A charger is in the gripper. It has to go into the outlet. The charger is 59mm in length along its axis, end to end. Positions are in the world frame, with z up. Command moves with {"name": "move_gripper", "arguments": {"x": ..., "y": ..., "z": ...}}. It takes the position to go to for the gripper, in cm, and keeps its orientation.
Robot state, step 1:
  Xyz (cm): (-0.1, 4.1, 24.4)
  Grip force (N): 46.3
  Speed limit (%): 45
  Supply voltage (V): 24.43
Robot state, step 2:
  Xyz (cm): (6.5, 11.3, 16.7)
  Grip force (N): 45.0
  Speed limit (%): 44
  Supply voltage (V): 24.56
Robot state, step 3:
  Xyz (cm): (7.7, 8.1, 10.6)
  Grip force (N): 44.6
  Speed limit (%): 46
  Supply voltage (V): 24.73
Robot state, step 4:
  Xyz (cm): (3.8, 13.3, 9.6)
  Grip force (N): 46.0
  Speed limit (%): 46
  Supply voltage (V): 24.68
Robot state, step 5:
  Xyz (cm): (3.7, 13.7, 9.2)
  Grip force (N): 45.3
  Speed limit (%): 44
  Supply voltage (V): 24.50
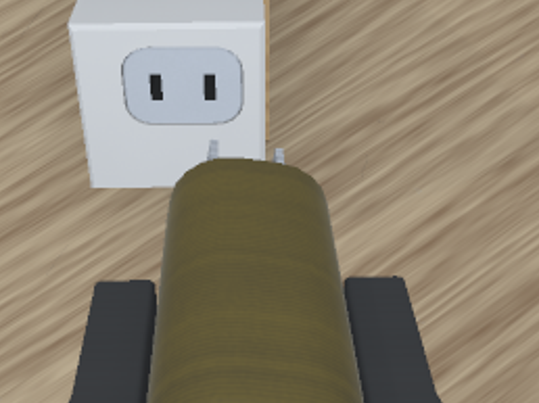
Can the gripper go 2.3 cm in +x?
{"name": "move_gripper", "arguments": {"x": 6.0, "y": 13.7, "z": 9.2}}

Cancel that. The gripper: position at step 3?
(7.7, 8.1, 10.6)

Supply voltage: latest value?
24.50 V
